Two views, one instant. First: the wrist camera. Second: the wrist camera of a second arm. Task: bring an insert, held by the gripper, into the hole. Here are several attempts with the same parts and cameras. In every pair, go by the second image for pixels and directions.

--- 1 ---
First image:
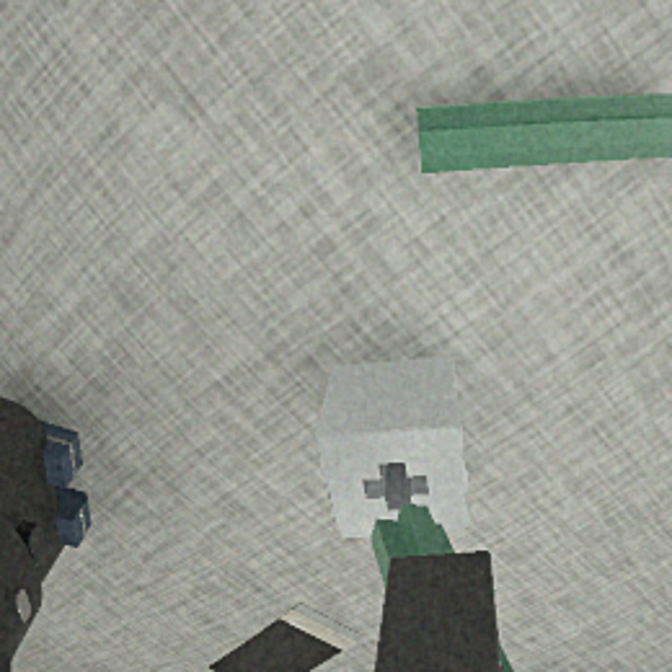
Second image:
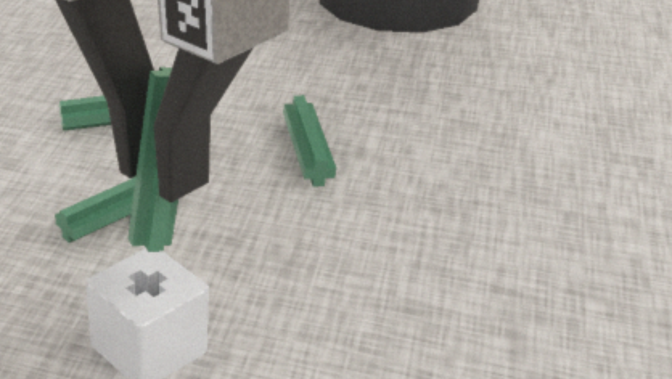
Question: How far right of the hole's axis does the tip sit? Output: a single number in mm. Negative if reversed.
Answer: +1
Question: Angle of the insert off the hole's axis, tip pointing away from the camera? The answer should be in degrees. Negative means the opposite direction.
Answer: -11.8
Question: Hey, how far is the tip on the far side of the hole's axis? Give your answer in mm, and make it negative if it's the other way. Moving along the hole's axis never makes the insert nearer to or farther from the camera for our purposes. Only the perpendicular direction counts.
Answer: +2
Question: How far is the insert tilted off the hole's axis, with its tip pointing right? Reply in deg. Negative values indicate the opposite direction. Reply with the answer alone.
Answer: -8.7
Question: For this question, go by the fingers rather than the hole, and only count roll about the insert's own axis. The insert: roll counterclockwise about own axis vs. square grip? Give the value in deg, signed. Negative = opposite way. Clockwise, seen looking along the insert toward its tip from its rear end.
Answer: -22.5
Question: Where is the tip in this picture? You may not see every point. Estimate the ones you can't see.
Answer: (149, 242)

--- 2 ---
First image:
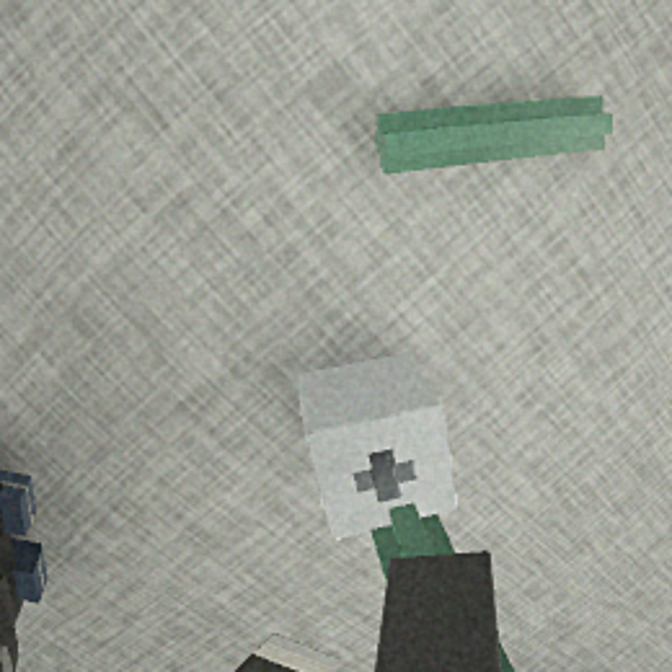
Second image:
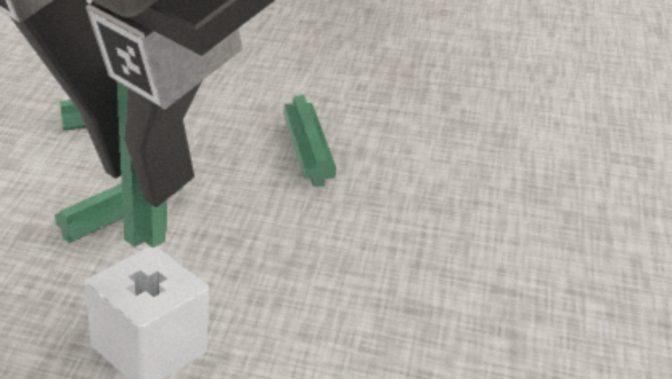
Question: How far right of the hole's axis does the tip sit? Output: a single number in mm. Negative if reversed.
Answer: 0
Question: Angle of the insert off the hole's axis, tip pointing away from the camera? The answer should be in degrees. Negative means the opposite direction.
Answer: 0.0
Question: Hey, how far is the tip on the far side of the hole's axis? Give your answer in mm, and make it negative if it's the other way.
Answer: 0
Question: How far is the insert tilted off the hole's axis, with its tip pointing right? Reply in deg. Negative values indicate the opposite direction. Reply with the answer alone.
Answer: 0.0
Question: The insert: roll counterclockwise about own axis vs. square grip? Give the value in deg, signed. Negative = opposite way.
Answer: 0.0
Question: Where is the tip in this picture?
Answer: (145, 235)

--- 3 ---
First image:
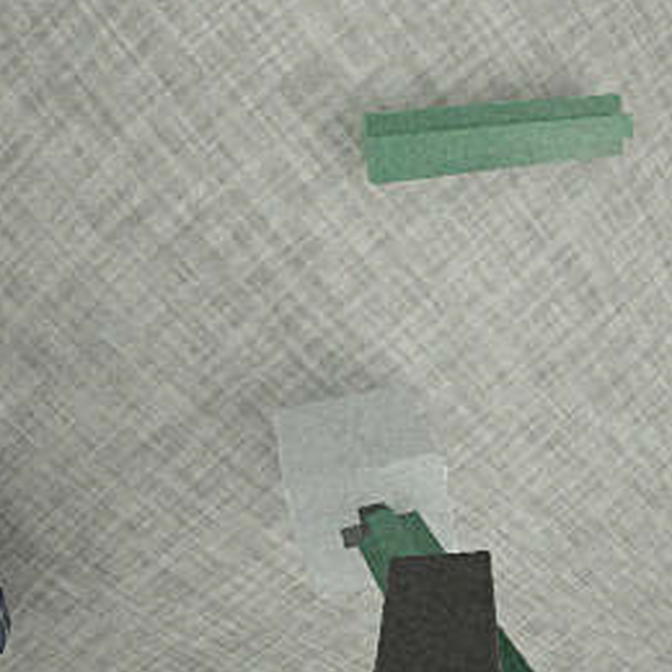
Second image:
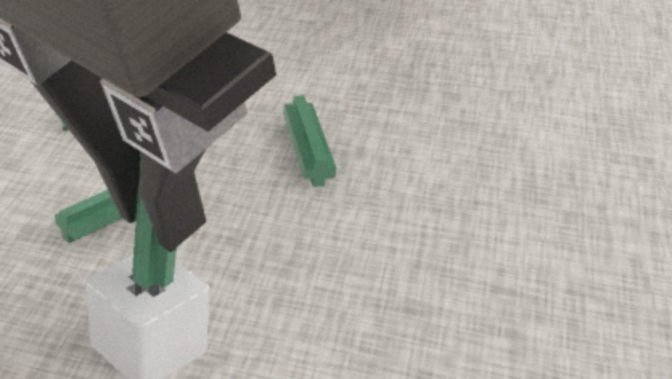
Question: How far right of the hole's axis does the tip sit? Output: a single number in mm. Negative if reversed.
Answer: +2
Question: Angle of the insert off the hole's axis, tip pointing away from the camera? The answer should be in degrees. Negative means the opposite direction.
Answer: -3.8
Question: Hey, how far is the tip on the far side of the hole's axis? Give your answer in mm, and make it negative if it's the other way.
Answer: +1
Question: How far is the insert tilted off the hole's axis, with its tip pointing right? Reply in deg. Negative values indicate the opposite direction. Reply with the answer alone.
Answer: -5.2
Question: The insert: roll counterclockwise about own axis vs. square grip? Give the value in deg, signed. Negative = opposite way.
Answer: +13.8
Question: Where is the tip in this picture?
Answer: (152, 276)

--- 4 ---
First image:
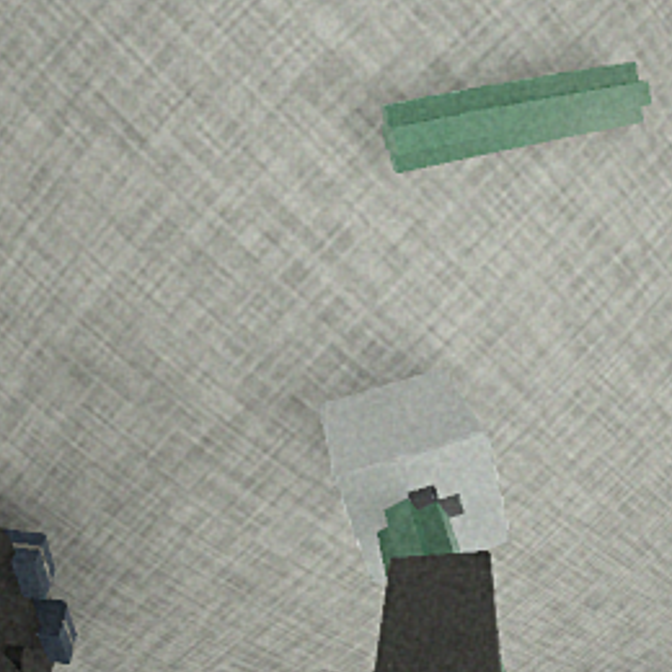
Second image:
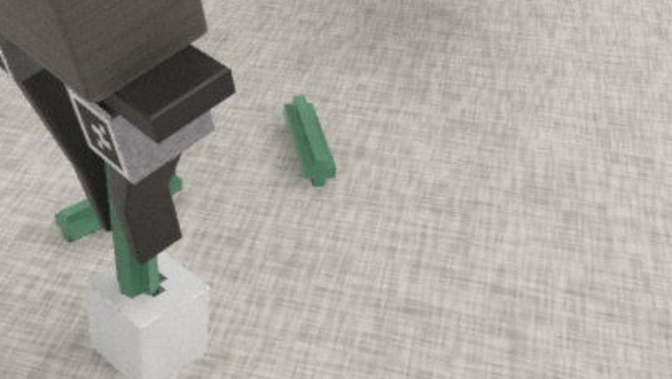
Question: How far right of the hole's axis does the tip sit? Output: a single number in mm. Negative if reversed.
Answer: -2
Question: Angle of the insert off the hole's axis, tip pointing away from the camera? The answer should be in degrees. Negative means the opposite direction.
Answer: +2.9
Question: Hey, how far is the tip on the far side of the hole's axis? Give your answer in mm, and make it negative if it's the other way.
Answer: -2
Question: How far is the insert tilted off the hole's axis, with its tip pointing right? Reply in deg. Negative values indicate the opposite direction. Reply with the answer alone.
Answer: +2.0
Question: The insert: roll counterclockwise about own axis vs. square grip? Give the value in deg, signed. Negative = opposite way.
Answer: +22.0
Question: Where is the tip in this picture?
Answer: (138, 283)

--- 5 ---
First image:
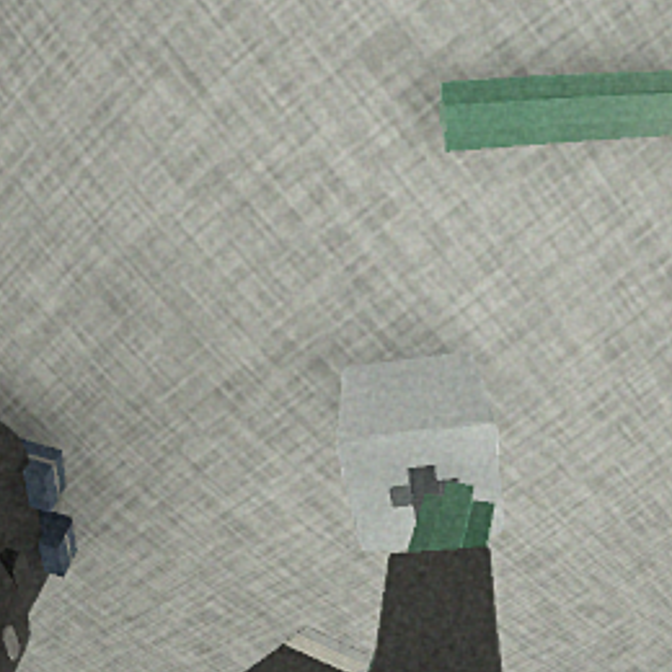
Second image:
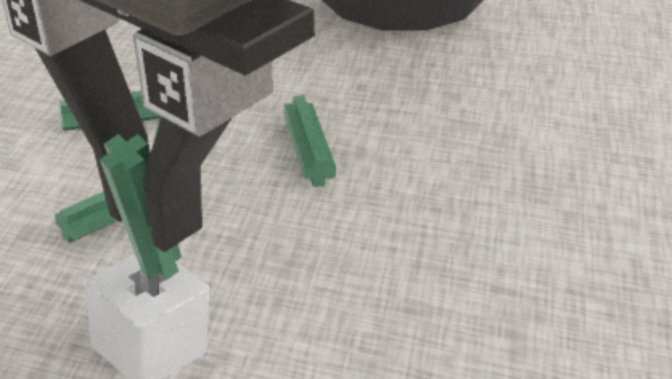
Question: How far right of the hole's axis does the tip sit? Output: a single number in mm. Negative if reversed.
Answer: +4
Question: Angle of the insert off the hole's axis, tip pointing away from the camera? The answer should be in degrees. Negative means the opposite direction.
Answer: +14.7
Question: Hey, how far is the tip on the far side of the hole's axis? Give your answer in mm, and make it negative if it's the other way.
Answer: +3
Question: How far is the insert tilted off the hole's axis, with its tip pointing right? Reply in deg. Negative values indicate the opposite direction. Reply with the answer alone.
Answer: +10.9
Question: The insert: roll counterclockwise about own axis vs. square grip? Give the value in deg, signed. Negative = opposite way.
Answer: -8.5
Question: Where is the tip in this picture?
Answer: (161, 263)
